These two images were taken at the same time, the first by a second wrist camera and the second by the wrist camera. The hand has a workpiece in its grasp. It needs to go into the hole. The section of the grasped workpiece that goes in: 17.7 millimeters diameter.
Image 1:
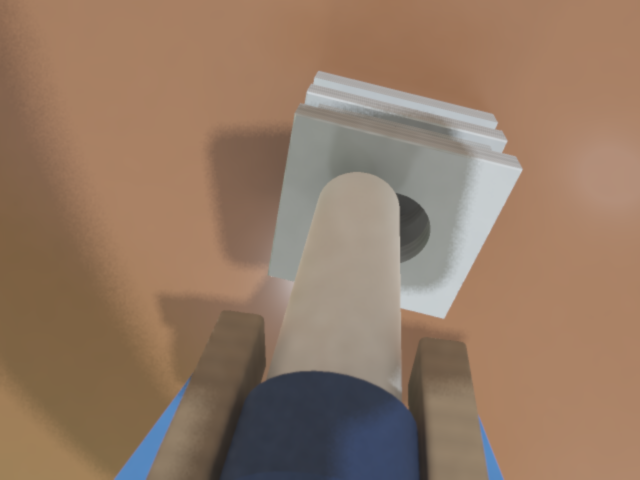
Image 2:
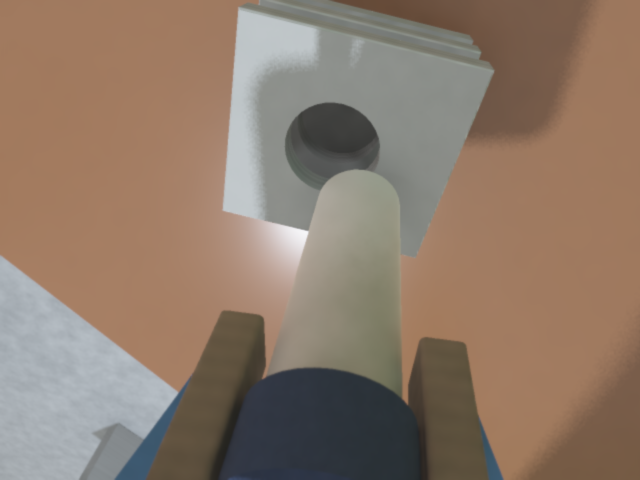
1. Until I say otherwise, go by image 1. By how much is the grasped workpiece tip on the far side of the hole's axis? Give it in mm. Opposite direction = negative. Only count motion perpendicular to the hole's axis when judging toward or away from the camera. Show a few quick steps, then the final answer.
Image 1: leading end at [358, 206], hole at [385, 230]
Image 2: leading end at [358, 204], hole at [331, 150]
Let g be the gap along the axis, d the offset away from image 1's camera, and s the offset to the right in image 1
s ≈ -6.7 mm
In image 1 it looks -5.0 mm out along the axis: 0.55 g + 0.83 d + 0.05 s = -5.0
In image 2 it looks 9.5 mm out along the axis: 0.41 g - 0.88 d + 0.23 s = 9.5
Solving: g = 6.1 mm, d = -9.7 mm
Final answer: -9.7
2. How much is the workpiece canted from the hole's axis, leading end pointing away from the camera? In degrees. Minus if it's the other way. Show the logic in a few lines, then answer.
If it were straight, the workpiece would be seen about 31° from end-on
It's seen about 31° from end-on
Its rear end leans 31 - 31 = 0°
Final answer: 0
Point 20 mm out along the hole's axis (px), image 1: [384, 284]
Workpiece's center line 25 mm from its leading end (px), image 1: [348, 280]
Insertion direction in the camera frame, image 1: [0.14, -0.57, 0.81]
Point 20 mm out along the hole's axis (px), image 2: [318, 194]
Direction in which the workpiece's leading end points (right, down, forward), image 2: [0.14, -0.57, 0.81]
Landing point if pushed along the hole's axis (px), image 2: [360, 191]
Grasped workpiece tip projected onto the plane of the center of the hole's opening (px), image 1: [360, 193]
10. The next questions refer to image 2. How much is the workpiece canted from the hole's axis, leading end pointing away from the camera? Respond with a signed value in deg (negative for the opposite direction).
0
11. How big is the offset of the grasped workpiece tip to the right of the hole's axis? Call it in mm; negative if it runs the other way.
8.1
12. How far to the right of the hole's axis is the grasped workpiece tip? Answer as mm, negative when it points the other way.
8.1
